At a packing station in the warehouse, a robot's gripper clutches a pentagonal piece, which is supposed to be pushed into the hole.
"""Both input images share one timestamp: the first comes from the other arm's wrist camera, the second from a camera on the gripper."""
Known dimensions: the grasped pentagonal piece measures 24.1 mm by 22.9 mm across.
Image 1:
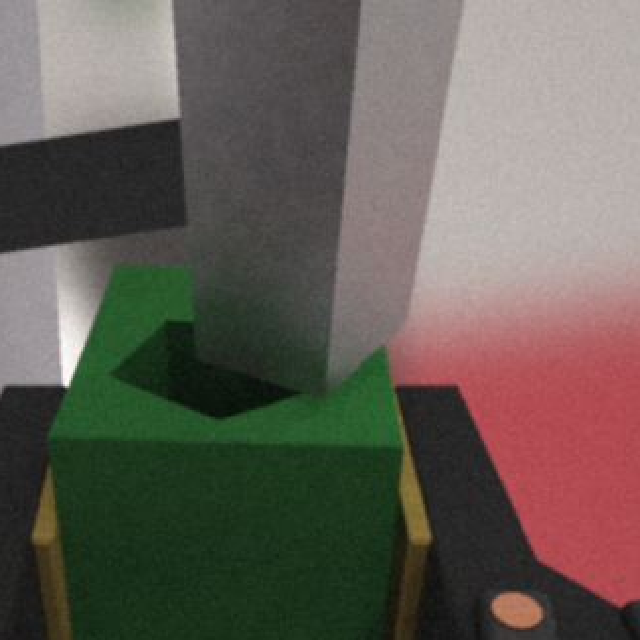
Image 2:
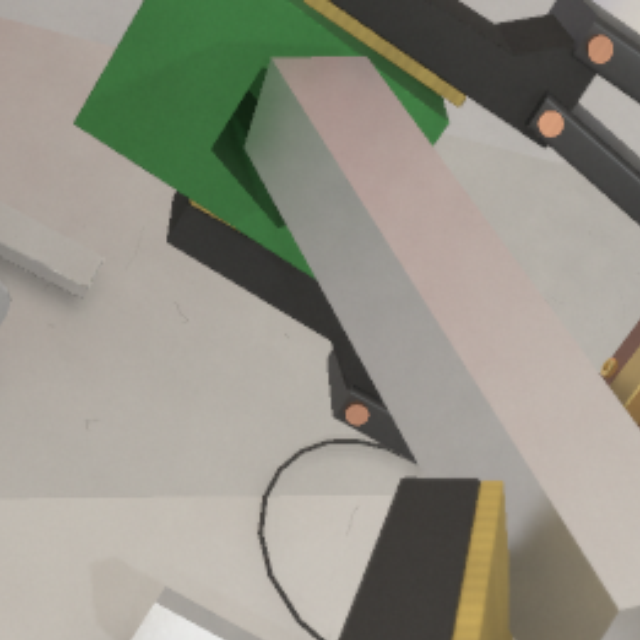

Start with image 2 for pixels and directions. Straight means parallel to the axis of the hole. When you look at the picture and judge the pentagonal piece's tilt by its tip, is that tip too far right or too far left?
The tip is too far left.
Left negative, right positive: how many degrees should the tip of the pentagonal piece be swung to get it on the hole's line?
16°
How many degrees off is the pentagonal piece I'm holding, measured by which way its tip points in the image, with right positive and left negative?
-16°
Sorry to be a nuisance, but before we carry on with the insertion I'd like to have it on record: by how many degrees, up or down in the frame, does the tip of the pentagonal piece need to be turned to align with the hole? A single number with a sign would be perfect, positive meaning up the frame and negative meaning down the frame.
-13°
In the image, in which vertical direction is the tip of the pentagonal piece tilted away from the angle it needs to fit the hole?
Up
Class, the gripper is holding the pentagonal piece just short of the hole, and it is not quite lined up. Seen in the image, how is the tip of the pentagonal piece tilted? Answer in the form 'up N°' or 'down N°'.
up 13°
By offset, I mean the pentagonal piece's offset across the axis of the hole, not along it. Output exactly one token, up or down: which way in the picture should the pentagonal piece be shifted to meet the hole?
down
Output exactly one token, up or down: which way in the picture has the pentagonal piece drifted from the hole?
up
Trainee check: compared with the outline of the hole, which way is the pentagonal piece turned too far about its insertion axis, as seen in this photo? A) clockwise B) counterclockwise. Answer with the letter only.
B
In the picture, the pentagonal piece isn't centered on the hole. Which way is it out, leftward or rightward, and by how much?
Rightward, 5 mm
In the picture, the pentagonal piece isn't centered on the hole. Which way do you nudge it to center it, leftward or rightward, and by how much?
Leftward, 5 mm
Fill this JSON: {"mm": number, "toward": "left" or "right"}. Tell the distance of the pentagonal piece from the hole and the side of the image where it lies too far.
{"mm": 5, "toward": "right"}
